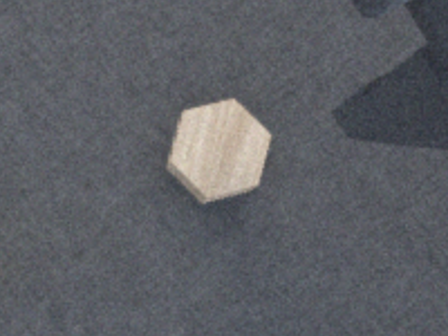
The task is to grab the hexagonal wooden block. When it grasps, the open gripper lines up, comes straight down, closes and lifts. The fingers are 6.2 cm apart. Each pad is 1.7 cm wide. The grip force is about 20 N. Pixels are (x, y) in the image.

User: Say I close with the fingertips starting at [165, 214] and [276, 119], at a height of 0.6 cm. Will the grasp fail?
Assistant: No
